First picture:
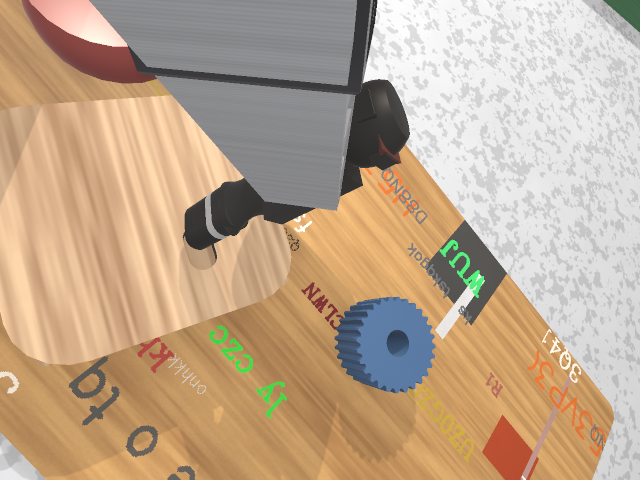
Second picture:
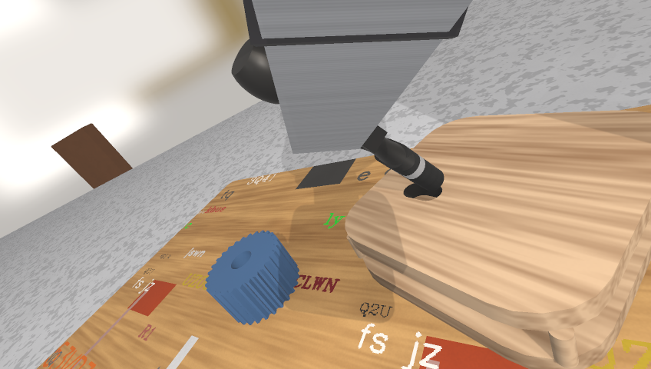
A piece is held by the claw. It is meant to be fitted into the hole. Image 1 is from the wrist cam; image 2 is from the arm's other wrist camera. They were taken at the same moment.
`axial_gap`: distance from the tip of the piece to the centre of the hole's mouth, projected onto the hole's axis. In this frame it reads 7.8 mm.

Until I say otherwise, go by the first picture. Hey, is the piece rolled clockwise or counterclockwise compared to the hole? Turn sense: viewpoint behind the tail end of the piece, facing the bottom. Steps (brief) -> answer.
Across its bottom, its midline runs from (194,209) to (196,249)
Matched to the hole, that would run from (189,208) to (201,249)
So it's rolled about 15° clockwise
=> clockwise
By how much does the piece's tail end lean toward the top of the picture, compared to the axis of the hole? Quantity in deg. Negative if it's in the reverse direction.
10
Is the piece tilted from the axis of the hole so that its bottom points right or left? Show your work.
Bottom at (195,228)
50 mm back along its center line: (301,165)
If it were straight, that would be at (202,167)
The difference has a component of 104.2 px right
At about 4.26 px/mm, that's 104.2 / 4.26 = 24.5 mm
Its tail end leans asin(24.5 / 50) = 29° that way, so its bottom points left
=> left
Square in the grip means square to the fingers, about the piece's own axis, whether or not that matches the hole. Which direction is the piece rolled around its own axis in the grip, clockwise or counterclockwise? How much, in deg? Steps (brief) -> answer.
Across its bottom, its midline runs from (194,209) to (196,249)
Square in the fingers, that would run from (204,214) to (186,244)
So it's rolled about 30° counterclockwise
=> 30° counterclockwise
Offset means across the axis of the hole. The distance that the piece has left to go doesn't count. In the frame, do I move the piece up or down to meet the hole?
down
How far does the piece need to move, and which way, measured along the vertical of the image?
4.7 mm toward the bottom
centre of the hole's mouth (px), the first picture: (200,247)
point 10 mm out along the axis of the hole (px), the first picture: (201,241)
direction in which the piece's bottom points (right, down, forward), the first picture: [-0.77, 0.31, 0.56]
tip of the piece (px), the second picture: (427,177)
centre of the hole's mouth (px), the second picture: (422,191)
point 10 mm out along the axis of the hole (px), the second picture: (414,171)
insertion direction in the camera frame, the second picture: [0.45, 0.78, 0.44]
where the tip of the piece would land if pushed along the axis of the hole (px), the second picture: (433,192)
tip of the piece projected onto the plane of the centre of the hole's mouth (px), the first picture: (195,234)
